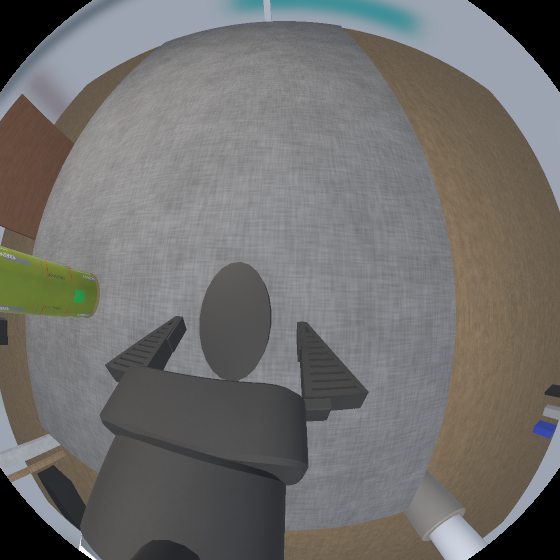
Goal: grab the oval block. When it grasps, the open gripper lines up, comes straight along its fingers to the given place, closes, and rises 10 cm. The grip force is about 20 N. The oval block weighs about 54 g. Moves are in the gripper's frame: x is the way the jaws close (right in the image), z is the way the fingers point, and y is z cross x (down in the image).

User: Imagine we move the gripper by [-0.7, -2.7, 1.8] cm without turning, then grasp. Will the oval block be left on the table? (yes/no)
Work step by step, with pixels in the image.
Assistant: Open fingertips: [179, 276] and [286, 277]
Their height above the table: 3.4 cm
Way in: clear.
Between the pads: nothing. They close 1.8 cm short of it.
Answer: yes

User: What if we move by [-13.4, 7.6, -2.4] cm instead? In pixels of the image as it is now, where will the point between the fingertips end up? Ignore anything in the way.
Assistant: [118, 386]

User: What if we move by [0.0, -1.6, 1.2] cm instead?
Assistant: [238, 295]
